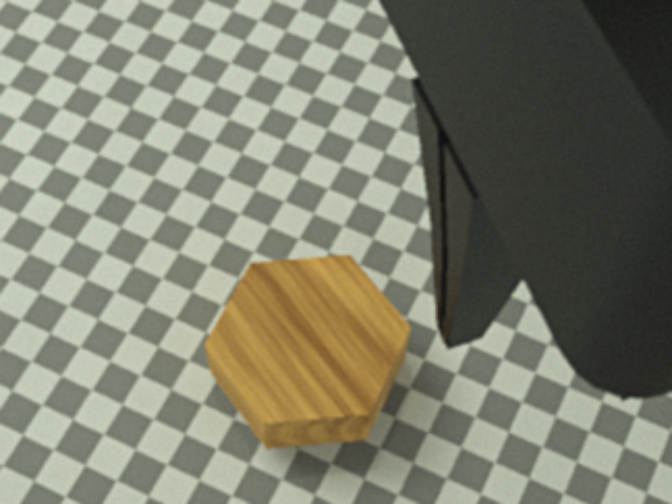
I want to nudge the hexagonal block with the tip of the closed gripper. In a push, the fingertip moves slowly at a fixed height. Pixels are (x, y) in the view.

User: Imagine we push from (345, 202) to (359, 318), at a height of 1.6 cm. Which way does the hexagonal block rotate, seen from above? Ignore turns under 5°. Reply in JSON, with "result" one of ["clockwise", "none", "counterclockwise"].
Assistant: {"result": "clockwise"}

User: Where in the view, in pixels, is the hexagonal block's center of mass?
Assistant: (308, 351)

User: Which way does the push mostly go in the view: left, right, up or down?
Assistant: down
